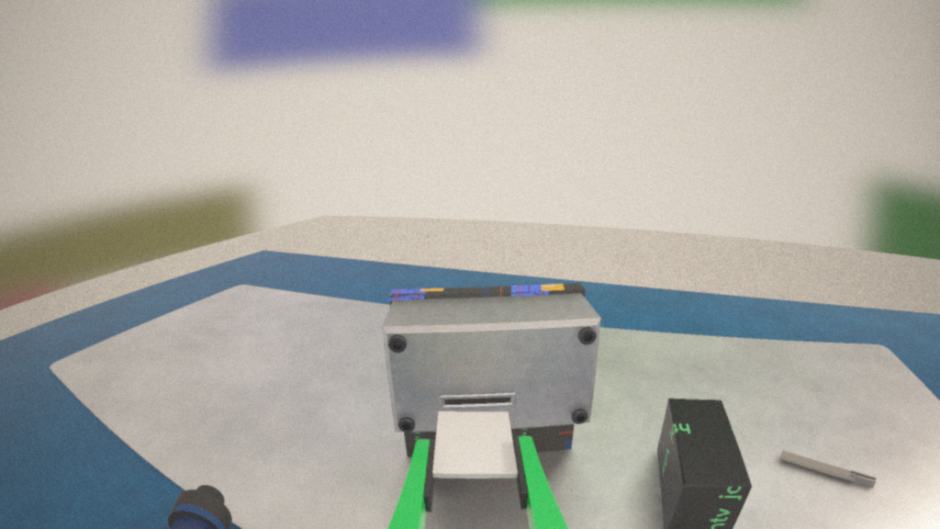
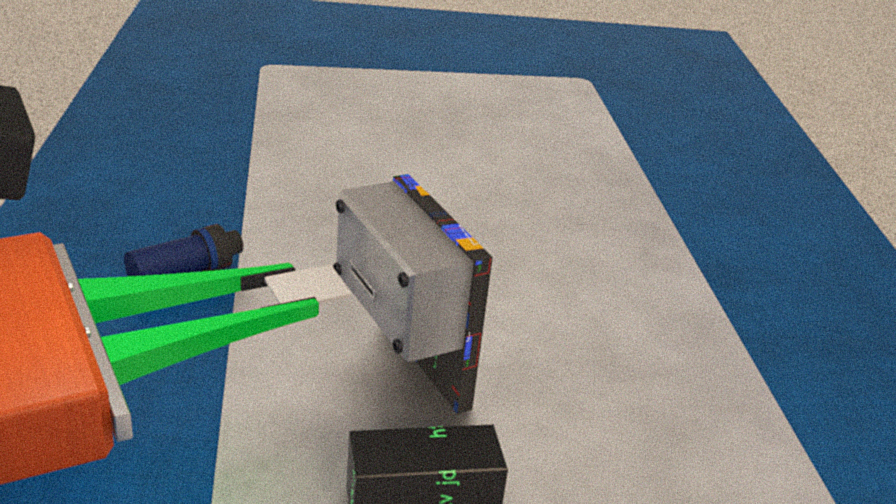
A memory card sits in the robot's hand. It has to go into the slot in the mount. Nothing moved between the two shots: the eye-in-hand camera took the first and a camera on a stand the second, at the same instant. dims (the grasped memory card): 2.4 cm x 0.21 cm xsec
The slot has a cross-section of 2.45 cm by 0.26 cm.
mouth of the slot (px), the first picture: (477, 402)
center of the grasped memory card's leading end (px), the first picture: (473, 414)
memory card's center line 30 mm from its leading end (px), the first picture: (475, 471)
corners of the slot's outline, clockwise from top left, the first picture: (444, 400), (511, 397), (511, 403), (444, 406)
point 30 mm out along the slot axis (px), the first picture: (481, 454)
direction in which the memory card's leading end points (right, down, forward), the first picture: [-0.01, -0.26, 0.97]
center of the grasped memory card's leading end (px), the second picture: (340, 280)
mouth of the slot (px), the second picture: (361, 280)
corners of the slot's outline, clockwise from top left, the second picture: (350, 265), (372, 292), (372, 297), (350, 269)
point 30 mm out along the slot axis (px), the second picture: (299, 293)
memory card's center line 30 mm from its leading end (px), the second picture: (278, 293)
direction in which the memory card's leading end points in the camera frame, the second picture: [0.88, -0.18, 0.43]
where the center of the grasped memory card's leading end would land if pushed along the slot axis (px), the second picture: (359, 276)
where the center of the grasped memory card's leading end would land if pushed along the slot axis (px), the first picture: (472, 399)

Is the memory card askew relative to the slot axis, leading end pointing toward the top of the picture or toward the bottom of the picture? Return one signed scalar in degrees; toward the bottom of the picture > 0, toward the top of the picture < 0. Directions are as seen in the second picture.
0

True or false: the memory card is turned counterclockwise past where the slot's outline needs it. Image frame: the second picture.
False

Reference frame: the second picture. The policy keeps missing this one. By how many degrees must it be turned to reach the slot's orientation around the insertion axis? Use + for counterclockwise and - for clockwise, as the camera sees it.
3°

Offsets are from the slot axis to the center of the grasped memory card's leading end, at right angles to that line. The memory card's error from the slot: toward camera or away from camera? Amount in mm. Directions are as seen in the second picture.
Away from camera, 0.8 mm.

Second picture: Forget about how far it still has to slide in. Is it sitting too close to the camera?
No

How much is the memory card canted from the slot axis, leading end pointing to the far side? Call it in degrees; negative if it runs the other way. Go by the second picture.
0
